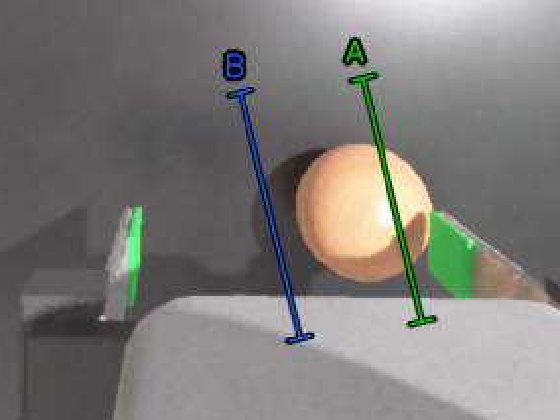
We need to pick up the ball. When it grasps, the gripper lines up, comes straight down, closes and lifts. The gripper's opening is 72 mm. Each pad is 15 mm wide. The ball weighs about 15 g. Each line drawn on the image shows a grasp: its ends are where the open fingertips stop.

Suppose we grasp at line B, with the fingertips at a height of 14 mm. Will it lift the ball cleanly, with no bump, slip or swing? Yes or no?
No
